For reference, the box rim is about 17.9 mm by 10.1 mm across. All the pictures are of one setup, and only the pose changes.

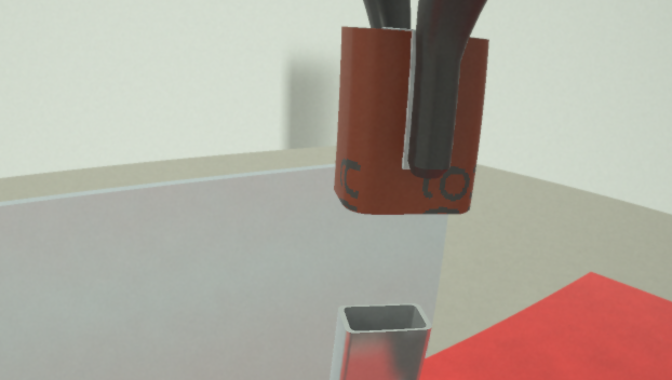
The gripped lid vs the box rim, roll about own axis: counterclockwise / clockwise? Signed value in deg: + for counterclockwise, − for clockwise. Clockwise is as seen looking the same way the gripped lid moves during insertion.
0
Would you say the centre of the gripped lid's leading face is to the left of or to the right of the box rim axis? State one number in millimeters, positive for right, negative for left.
0
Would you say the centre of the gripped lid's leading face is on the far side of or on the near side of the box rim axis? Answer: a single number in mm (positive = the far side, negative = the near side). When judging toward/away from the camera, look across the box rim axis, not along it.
0
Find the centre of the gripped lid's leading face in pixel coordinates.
(401, 199)
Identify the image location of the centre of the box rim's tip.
(384, 317)
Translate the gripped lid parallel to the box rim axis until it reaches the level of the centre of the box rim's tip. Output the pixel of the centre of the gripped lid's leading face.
(384, 317)

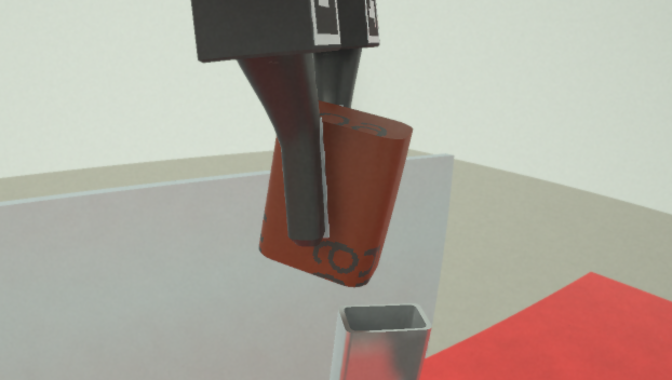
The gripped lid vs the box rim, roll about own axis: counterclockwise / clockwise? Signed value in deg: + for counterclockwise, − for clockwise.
-28
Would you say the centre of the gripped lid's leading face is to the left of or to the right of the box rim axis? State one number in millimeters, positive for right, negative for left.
-15
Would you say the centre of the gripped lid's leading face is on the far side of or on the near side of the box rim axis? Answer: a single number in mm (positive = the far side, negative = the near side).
7
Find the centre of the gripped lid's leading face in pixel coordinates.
(319, 256)
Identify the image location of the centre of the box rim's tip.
(384, 317)
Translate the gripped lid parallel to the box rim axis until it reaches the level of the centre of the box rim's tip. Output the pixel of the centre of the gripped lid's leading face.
(316, 293)
